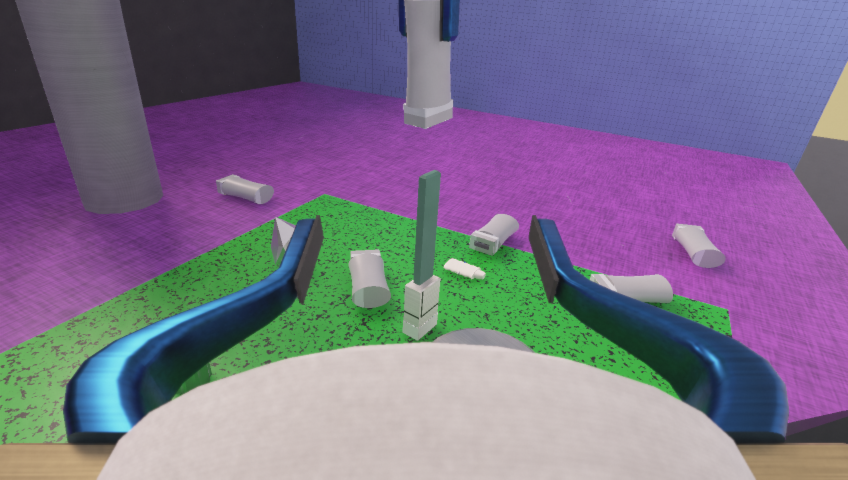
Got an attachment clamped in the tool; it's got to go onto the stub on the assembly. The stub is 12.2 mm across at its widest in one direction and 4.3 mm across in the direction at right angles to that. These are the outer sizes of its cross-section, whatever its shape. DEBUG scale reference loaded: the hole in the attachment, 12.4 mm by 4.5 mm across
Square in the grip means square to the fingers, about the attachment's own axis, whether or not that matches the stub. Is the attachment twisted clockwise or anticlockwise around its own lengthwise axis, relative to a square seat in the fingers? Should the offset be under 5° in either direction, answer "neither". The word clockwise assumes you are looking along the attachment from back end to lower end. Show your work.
Across its lower end, its midline runs from (417,118) to (439,123)
Square in the fingers, that would run from (417,118) to (439,123)
So it's rolled about 0°
Answer: neither
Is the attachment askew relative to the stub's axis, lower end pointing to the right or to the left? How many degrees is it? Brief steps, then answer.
Lower end at (428,120)
30 mm back along its center line: (429,46)
If it were straight, that would be at (433,46)
The difference has a component of 3.5 px to the left
At about 2.48 px/mm, that's 3.5 / 2.48 = 1.4 mm
Its back end leans asin(1.4 / 30) = 3° that way, so its lower end points to the right
Answer: 3° right
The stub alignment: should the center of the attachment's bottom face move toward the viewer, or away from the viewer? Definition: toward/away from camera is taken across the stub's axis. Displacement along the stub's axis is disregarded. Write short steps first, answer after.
Lower end at (428,120), stub at (430,172)
Gap along the axis ≈ 26.1 mm
Pushed straight on, it lands at (425,177)
Its miss has a component of 4.6 px toward the viewer
Scale that way ≈ 0.74 px/mm
Offset = 4.6 / 0.74 = 6.2 mm
Answer: away
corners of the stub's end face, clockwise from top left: (422,175), (434,169), (438,170), (425,176)
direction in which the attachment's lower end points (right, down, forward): [-0.01, 0.85, 0.53]
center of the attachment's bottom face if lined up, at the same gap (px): (433,117)
